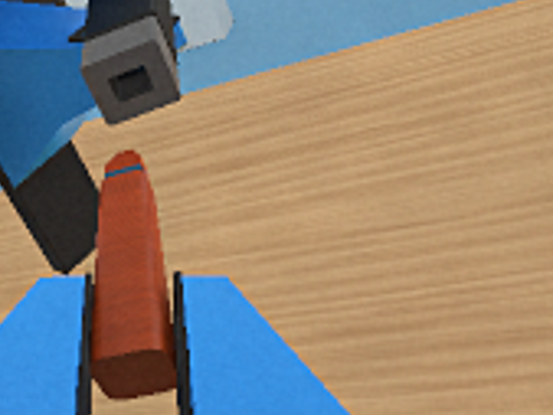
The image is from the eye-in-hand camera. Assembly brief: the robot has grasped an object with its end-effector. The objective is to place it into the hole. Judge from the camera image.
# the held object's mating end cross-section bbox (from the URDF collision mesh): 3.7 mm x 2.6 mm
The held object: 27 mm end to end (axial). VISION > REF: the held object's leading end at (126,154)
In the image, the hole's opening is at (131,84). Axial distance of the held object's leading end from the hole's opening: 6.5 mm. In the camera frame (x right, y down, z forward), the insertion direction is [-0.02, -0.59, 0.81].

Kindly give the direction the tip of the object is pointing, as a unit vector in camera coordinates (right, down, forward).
[-0.04, -0.72, 0.69]
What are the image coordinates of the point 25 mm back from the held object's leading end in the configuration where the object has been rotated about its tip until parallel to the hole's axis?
(125,320)
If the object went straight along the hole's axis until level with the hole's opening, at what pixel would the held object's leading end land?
(126,123)
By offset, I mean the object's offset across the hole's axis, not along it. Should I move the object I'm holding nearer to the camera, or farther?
I should move it nearer.
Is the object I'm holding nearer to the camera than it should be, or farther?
It's farther than it should be.
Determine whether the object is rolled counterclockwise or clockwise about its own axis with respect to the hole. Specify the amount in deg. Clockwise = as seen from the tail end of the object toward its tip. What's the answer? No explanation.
Clockwise, 4.8°
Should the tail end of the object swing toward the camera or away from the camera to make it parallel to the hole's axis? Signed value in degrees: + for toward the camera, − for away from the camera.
+10.2
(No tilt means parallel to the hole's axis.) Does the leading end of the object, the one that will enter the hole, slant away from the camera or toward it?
toward
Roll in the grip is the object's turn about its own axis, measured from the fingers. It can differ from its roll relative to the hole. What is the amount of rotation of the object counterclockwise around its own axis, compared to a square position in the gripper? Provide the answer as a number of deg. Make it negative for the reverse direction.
+17.8
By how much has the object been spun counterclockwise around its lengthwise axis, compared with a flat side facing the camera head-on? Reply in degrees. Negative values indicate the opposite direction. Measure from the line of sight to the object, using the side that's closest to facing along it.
+16.7
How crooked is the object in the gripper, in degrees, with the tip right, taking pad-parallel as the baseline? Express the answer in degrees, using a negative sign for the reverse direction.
-1.5
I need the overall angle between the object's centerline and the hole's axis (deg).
10.3°
